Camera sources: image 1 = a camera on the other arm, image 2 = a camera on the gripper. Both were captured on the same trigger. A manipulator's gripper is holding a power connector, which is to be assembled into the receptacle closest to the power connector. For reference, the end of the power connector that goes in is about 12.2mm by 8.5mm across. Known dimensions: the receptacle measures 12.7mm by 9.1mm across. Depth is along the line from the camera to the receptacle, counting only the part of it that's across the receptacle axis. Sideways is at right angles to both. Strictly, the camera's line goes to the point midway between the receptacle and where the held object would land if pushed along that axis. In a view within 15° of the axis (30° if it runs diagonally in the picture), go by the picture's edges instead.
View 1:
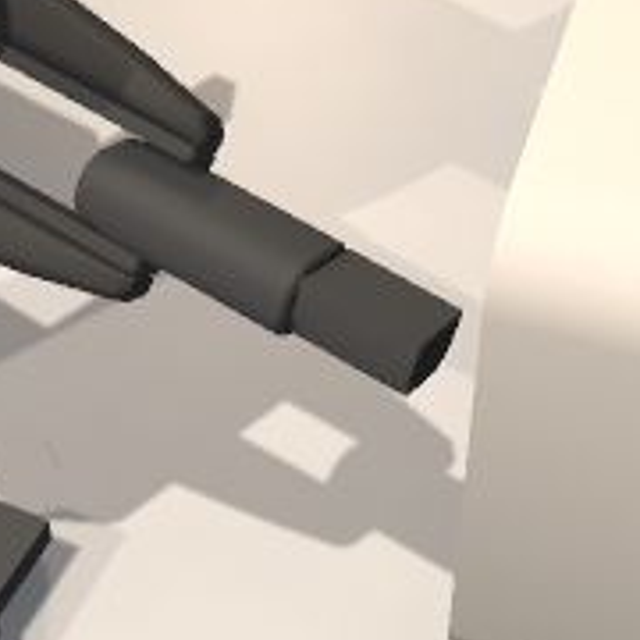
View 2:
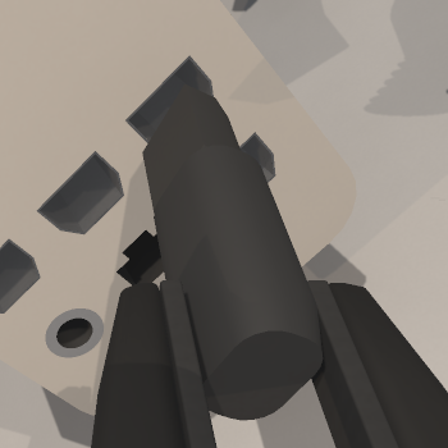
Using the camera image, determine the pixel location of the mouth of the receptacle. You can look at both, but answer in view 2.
(175, 108)

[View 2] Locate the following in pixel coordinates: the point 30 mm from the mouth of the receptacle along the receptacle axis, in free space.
(267, 192)

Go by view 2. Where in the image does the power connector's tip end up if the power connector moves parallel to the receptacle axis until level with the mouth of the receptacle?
(166, 109)

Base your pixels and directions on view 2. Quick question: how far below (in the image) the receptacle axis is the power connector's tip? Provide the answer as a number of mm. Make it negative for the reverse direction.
1.0

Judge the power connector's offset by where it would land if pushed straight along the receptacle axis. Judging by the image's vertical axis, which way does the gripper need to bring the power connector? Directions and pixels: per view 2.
Up

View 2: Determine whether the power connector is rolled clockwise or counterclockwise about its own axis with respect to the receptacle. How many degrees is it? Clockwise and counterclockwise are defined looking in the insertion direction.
counterclockwise, 22 degrees

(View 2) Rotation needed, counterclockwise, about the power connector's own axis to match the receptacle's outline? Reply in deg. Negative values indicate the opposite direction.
-22

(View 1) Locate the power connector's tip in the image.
(433, 356)

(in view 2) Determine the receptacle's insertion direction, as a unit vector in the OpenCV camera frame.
[-0.24, -0.56, 0.79]

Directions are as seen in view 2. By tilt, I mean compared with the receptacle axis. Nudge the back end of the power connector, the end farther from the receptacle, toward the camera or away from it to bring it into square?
Away from it

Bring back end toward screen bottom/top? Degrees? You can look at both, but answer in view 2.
Toward screen top, 15°

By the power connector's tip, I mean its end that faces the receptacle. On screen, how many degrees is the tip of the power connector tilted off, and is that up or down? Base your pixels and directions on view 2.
15°, up

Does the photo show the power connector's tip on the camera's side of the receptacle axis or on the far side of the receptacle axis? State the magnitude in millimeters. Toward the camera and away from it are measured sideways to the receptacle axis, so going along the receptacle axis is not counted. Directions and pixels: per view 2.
camera's side, 1.1 mm

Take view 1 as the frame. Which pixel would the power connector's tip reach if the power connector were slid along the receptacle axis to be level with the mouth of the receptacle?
(498, 372)

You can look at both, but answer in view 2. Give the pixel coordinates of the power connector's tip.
(187, 129)

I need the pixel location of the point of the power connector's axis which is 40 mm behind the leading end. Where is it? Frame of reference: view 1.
(167, 209)

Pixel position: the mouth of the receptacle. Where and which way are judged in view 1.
(495, 384)

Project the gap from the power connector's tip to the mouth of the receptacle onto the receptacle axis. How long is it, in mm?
8.2 mm

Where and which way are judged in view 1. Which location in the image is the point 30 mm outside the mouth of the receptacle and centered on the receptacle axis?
(261, 326)

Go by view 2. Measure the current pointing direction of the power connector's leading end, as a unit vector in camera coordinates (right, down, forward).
[0.00, -0.67, 0.74]
